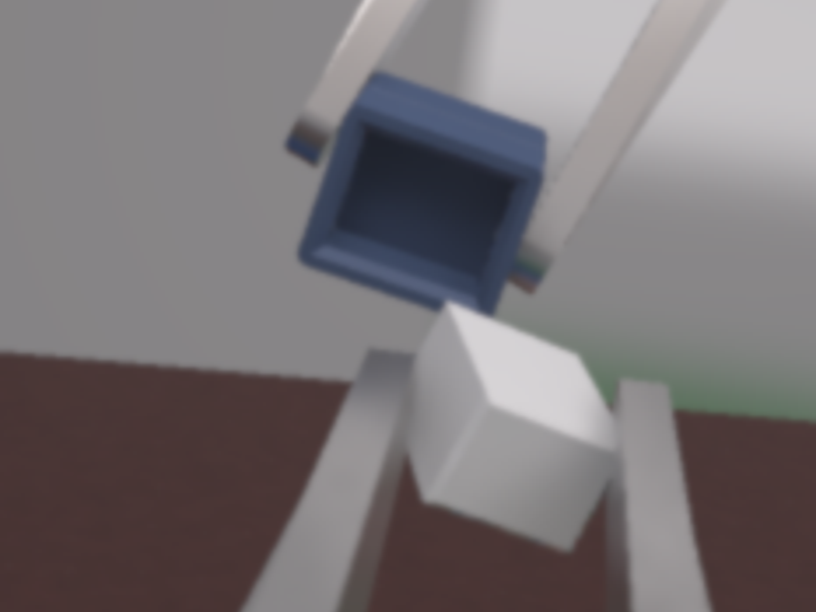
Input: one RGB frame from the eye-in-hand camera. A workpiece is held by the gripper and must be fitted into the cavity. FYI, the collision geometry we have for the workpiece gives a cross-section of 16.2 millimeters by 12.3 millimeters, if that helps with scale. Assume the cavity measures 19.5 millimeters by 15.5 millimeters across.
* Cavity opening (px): (419, 217)
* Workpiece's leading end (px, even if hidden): (484, 374)
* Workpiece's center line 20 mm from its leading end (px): (527, 471)
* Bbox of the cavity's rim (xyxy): [323, 132, 516, 301]
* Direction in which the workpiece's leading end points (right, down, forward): [-0.26, -0.26, 0.93]
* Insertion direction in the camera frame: [0.01, -0.17, 0.99]
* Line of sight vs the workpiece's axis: 30°
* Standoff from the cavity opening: 23.8 mm
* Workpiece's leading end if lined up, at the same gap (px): (396, 279)
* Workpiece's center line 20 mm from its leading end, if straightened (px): (471, 454)
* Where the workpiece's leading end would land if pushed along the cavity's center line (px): (495, 301)
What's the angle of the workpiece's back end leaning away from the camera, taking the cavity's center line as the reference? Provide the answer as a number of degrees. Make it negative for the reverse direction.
2
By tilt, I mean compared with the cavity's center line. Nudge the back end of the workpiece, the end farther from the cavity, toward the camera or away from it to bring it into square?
Toward the camera
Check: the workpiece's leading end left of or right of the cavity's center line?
Right
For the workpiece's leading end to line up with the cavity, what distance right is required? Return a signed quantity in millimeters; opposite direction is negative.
-11.5
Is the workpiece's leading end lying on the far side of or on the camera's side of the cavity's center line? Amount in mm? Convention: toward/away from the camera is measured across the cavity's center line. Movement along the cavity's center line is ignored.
Far side, 8.0 mm
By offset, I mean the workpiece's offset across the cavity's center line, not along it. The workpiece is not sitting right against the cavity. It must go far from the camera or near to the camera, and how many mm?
Near to the camera, by 8.0 mm.
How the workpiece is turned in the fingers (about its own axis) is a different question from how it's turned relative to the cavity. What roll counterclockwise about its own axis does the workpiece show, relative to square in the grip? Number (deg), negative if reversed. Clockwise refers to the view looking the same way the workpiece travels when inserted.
-23
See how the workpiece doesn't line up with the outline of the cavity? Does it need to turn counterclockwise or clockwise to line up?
counterclockwise
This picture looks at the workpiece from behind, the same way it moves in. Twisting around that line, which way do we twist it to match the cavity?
Counterclockwise.
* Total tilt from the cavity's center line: 16°
